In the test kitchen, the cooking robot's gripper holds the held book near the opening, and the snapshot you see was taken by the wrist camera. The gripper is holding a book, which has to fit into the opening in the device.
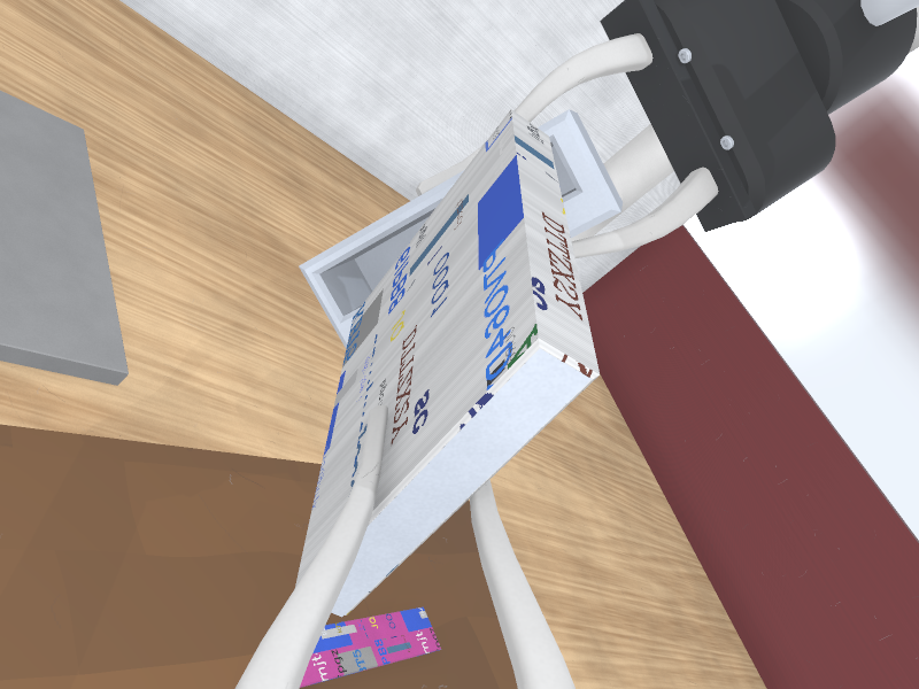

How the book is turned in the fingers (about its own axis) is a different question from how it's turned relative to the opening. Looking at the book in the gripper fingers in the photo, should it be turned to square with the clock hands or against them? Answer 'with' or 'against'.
against
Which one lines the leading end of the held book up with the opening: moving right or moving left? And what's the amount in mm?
left, 3.2 mm
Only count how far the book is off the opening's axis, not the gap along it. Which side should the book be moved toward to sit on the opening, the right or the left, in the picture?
left
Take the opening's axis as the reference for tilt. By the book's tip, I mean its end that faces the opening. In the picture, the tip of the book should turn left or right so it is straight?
right
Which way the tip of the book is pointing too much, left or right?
It points too much to the left.
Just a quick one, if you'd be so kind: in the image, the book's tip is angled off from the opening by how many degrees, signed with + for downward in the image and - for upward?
-22°
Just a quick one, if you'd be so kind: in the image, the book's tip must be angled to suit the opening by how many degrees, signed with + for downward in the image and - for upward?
+22°
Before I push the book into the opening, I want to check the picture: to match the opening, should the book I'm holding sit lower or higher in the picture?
lower
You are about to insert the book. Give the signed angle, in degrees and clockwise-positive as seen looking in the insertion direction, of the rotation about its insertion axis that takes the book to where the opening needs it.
+23°
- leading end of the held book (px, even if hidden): (443, 232)
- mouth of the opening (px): (440, 234)
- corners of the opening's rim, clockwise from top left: (317, 274), (551, 141), (576, 190), (341, 317)
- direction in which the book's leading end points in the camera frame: [0.01, -0.60, 0.80]
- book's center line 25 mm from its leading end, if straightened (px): (421, 243)
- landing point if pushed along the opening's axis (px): (450, 228)
